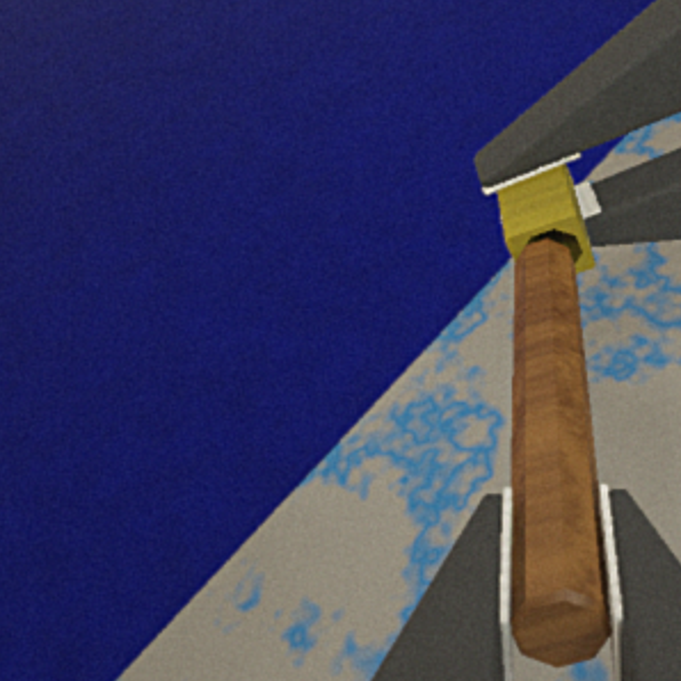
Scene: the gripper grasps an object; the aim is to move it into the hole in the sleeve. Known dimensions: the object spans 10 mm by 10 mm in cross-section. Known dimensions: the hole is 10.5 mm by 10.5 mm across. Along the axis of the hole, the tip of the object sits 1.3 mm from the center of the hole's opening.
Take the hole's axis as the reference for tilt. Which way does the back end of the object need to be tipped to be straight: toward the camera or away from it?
The back end needs to be tipped away from the camera.
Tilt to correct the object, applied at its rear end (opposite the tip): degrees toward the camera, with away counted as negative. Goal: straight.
-14°
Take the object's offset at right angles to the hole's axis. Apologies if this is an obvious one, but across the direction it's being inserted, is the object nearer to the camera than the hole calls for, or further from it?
further
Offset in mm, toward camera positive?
-0.9 mm
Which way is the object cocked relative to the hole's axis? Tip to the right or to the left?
Right
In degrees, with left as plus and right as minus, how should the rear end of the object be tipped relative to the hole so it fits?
-4°
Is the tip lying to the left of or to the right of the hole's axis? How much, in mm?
Left, 1.5 mm
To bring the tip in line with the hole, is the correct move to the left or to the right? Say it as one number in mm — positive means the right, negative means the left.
1.5
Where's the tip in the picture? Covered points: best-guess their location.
(545, 264)
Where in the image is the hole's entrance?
(551, 253)
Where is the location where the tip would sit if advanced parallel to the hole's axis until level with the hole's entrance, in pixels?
(544, 259)
